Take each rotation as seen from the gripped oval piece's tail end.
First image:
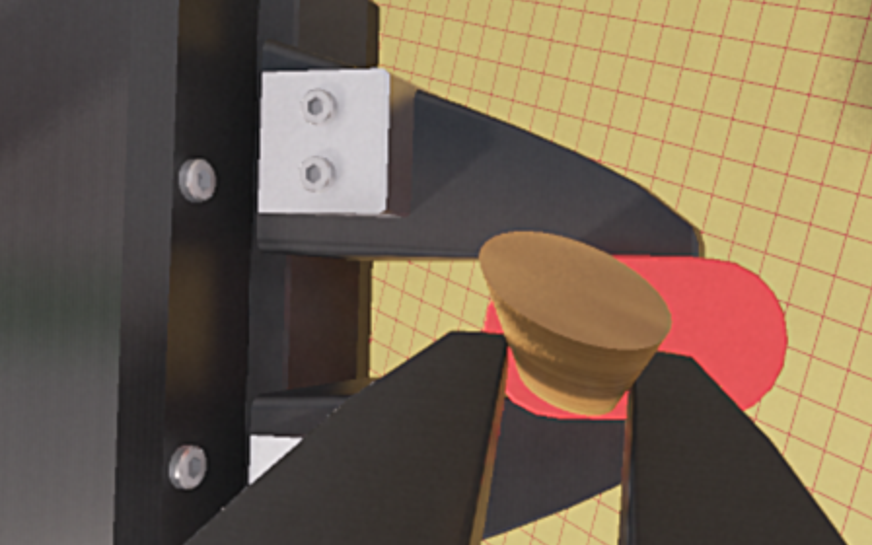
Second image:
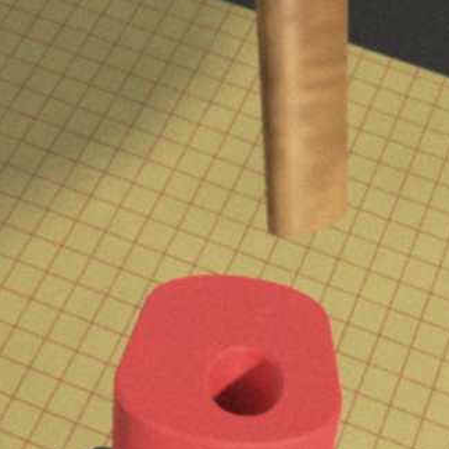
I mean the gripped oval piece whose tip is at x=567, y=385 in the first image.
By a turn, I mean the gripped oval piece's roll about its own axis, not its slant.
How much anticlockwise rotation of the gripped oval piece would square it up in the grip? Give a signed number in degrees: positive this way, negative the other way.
17.4
